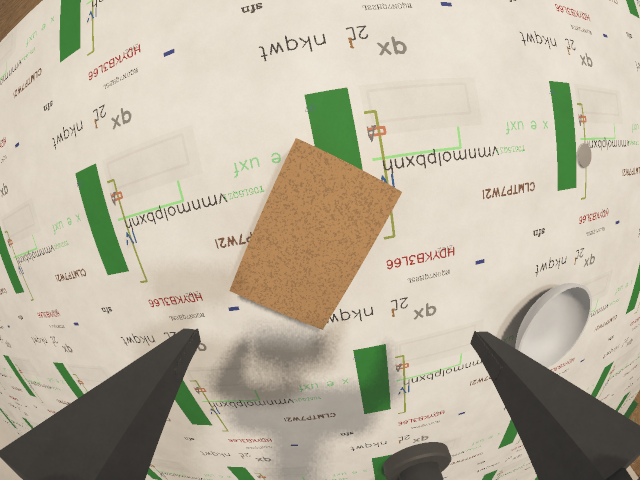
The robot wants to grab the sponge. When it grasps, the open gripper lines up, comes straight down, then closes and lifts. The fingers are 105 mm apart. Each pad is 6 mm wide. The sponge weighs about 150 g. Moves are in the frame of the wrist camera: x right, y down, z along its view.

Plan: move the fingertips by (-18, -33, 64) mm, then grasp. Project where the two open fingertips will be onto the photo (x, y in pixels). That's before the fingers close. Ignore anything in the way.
(212, 244) and (393, 250)

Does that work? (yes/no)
no
